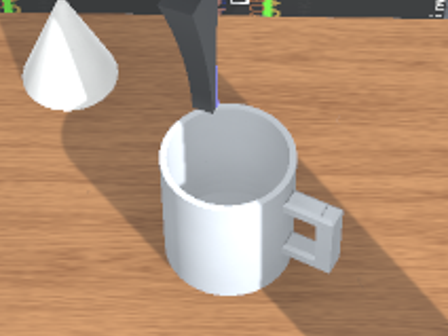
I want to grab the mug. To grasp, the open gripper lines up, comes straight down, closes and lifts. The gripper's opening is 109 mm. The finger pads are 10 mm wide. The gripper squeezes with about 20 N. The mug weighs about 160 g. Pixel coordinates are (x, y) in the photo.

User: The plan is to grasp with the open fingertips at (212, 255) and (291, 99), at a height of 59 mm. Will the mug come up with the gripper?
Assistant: Yes.
